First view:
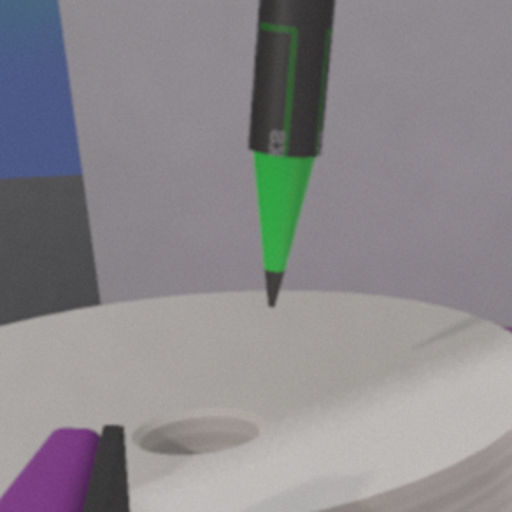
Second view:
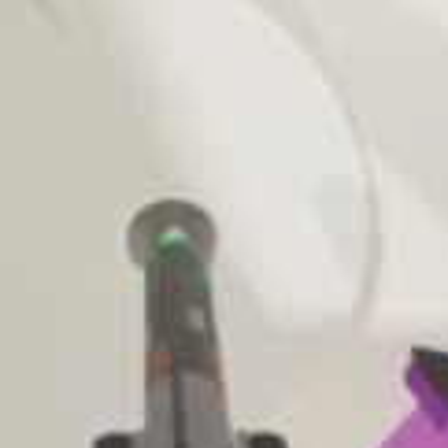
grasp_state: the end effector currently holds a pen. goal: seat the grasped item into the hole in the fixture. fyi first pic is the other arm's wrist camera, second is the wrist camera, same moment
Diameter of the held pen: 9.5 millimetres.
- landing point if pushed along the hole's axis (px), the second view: (174, 182)
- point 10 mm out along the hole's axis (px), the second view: (170, 271)
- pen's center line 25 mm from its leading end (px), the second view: (177, 281)
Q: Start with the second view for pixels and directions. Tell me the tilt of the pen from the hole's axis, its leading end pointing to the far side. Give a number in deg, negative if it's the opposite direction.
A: 10
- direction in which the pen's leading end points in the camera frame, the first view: [-0.09, 0.93, 0.36]
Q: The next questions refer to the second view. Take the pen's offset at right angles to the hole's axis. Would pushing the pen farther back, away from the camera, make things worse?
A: No
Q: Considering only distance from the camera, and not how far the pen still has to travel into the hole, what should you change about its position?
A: Move it farther from the camera
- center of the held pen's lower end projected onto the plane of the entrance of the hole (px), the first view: (282, 416)
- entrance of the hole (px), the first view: (199, 430)
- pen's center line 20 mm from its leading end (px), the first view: (284, 155)
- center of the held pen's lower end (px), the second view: (173, 225)
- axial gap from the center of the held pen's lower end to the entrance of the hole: 15.4 mm
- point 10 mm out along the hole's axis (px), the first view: (190, 359)
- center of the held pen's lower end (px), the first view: (271, 306)
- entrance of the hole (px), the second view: (170, 242)
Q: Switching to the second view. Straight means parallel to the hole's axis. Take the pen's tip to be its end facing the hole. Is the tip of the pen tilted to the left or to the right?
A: The tip is tilted to the left.
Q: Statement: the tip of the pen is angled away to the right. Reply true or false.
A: false
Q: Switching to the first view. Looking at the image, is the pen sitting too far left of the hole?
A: No
